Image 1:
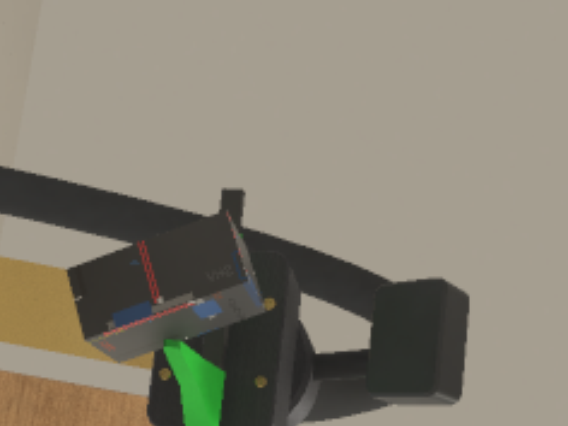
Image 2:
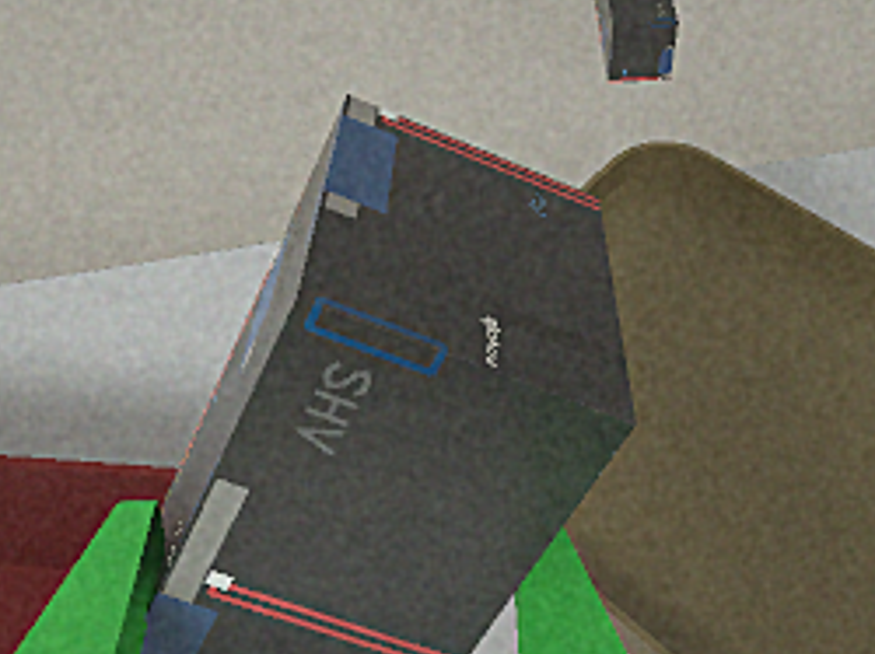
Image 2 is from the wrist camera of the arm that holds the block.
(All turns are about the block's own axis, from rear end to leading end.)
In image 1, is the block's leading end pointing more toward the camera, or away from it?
toward

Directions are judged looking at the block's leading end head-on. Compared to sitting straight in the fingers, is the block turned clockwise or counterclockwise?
counterclockwise

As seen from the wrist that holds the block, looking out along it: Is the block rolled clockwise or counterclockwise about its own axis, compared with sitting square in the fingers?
clockwise

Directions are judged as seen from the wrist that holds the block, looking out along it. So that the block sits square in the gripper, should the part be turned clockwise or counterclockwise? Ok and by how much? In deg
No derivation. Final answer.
24° counterclockwise

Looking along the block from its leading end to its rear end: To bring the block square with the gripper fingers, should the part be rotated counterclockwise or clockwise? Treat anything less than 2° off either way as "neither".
clockwise
